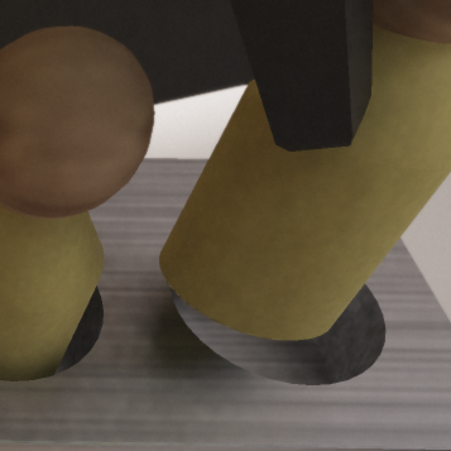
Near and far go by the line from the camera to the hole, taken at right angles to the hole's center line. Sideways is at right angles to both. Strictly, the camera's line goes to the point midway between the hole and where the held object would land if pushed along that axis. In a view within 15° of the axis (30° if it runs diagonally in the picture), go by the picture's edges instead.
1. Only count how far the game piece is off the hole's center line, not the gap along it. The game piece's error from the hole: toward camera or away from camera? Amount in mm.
Toward camera, 4.9 mm.
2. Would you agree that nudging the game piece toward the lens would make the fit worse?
Yes
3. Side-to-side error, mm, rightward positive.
-2.9 mm
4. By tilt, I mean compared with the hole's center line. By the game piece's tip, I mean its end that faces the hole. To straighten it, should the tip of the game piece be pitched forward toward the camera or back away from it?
The tip should be pitched back away from the camera.
